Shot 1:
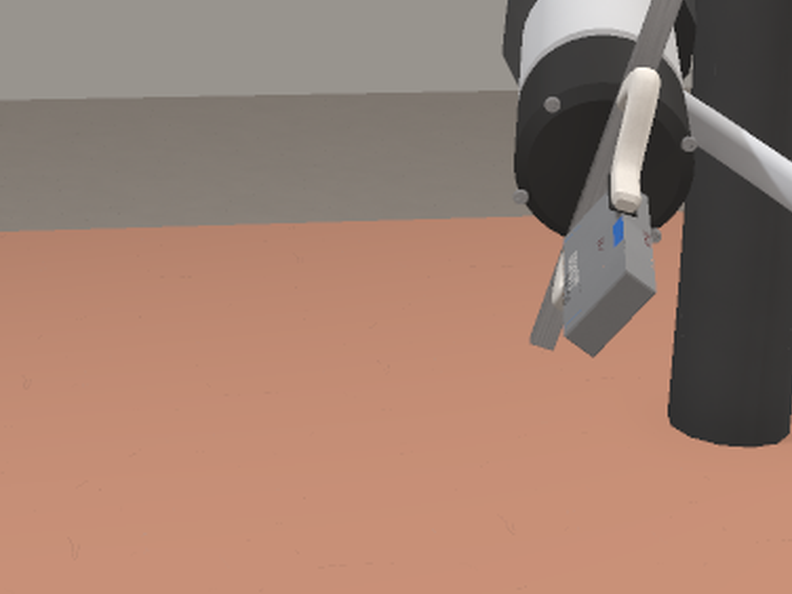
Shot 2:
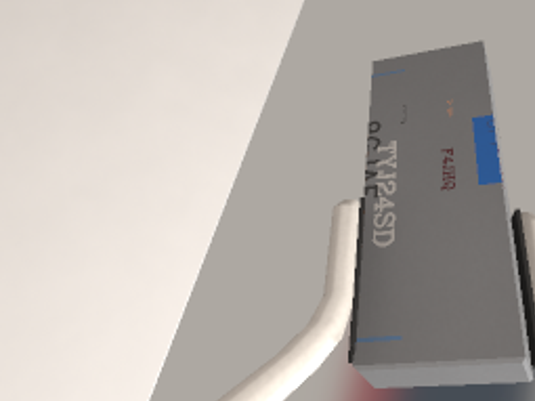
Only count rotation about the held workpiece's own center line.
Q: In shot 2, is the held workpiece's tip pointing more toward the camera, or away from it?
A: away
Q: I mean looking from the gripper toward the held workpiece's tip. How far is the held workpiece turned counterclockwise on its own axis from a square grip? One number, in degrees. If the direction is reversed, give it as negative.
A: +21
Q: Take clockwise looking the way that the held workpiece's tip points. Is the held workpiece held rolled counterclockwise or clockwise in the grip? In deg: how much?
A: 21° counterclockwise
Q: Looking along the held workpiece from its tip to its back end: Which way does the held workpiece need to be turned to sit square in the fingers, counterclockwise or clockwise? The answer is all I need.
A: counterclockwise
